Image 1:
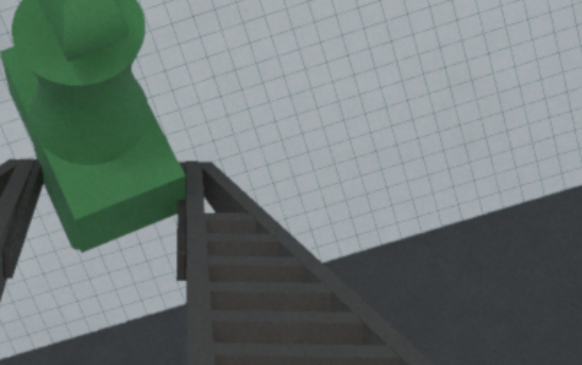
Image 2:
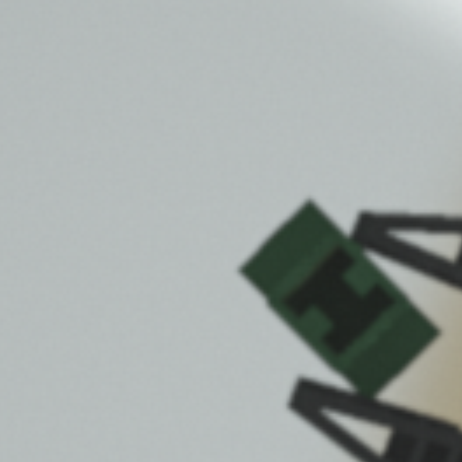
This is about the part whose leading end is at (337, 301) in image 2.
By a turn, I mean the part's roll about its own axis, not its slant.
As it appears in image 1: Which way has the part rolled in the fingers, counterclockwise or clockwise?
counterclockwise
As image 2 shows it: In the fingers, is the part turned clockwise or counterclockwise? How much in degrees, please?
clockwise, 25°
